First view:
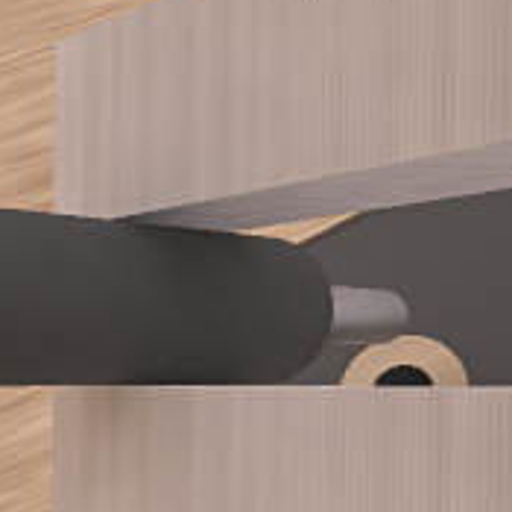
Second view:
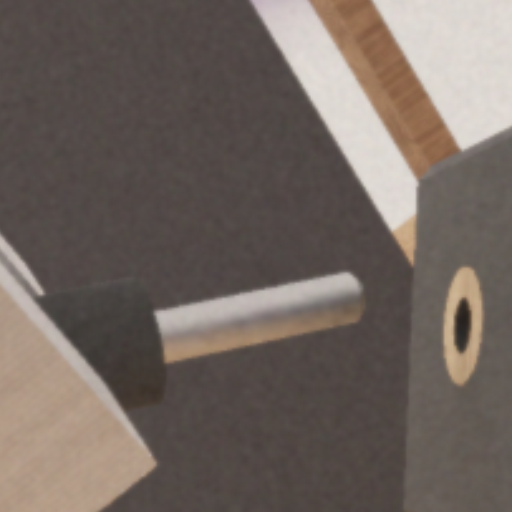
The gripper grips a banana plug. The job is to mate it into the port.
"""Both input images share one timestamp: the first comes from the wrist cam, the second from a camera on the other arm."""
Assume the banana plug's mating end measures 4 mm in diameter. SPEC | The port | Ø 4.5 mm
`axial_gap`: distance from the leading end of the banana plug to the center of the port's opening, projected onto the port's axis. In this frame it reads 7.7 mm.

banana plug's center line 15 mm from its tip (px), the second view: [180, 333]
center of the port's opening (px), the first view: [402, 393]
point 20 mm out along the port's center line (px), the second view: [208, 314]
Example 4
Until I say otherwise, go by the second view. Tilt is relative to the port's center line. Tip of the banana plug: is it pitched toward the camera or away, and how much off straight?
Away, 11°
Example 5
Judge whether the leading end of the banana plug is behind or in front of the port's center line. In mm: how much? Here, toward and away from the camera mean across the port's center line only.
3.2 mm behind
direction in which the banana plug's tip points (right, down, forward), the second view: [0.95, -0.21, 0.25]
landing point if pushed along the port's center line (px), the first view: [413, 346]
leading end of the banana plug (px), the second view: [357, 296]
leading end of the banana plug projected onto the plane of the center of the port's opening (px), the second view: [451, 300]
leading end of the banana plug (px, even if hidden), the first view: [383, 317]
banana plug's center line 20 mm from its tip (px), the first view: [244, 310]
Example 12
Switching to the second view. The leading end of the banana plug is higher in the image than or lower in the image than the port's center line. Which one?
higher
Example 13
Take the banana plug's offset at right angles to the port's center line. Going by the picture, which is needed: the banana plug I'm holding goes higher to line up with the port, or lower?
lower
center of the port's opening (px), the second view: [462, 325]
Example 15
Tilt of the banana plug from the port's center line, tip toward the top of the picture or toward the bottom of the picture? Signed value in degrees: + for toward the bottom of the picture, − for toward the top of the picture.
-13
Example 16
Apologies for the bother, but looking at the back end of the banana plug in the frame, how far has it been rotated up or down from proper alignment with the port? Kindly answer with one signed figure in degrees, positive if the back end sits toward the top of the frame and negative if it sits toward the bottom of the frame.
-13°
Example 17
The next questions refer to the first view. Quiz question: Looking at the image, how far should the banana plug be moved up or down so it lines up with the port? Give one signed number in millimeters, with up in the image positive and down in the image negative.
-3.5 mm
